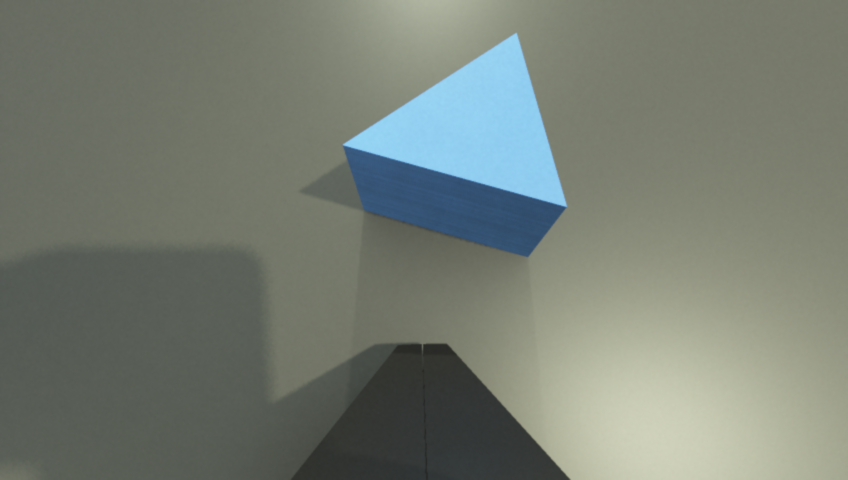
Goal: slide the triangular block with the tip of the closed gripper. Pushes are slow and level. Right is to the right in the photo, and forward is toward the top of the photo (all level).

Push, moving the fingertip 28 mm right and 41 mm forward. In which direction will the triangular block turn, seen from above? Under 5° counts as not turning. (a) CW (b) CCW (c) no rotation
b

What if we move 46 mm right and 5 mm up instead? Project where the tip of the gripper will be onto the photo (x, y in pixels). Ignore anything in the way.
(646, 348)
